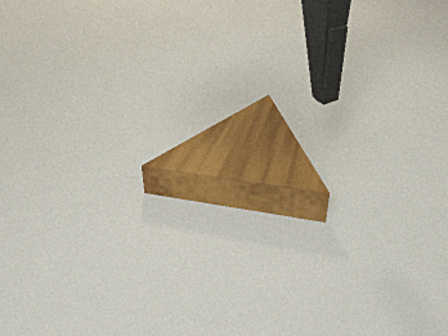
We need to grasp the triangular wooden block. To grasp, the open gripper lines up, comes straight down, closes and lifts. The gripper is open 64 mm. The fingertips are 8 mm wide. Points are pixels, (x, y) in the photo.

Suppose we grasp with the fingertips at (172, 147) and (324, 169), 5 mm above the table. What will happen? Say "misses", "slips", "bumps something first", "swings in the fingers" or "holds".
holds
